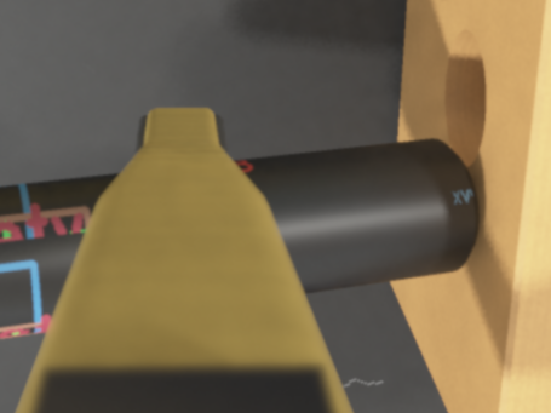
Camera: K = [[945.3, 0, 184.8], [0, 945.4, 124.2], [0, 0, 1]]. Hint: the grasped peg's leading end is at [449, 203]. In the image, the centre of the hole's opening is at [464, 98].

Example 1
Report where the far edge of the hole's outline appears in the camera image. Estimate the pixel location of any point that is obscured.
[445, 102]
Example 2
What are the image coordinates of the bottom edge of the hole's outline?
[465, 167]
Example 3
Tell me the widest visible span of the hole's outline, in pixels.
137
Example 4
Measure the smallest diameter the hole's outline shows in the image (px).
41
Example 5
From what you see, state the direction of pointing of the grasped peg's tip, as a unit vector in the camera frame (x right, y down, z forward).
[0.97, -0.10, 0.23]
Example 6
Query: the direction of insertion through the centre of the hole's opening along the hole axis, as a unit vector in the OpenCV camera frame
[1.00, -0.01, 0.00]
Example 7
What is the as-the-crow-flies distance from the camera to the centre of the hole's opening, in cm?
18.6 cm
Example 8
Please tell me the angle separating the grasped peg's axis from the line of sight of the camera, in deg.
62
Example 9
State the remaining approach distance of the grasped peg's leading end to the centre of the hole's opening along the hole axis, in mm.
3.6 mm
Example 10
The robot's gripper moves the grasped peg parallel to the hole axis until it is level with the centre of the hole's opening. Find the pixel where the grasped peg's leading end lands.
[468, 203]
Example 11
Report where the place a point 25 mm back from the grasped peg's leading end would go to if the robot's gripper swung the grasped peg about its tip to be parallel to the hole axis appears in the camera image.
[315, 205]
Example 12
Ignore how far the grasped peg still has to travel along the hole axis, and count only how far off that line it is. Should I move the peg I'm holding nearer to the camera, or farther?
I should move it farther.
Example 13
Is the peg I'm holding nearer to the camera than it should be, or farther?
It's nearer than it should be.
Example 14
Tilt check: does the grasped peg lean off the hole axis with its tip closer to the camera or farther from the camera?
farther
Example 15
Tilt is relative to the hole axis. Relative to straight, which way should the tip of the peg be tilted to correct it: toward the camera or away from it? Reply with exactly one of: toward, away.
toward
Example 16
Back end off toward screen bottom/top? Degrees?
Toward screen bottom, 5°
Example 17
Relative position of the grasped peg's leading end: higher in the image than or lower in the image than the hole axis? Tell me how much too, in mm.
19.7 mm lower
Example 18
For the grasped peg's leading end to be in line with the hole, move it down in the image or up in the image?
up
